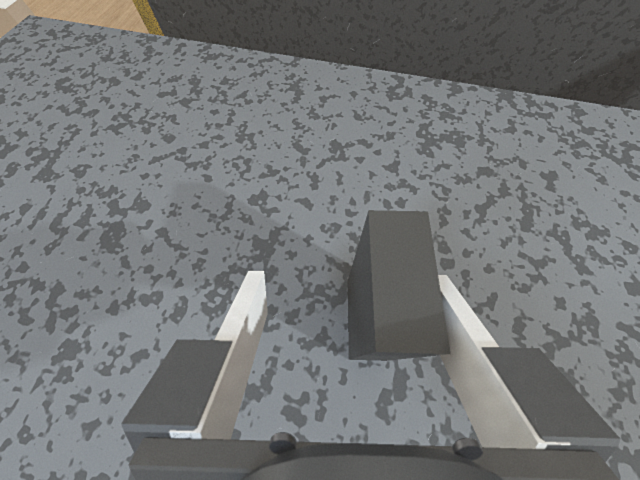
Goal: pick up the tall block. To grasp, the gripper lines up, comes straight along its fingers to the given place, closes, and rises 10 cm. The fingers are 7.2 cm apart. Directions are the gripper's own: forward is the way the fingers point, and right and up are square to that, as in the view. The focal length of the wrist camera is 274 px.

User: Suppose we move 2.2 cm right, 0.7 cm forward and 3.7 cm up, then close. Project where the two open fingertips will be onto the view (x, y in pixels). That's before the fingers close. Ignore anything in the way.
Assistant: [314, 210] and [489, 213]

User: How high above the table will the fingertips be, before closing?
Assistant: 10.4 cm

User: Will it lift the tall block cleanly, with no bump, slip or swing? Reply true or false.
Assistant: true
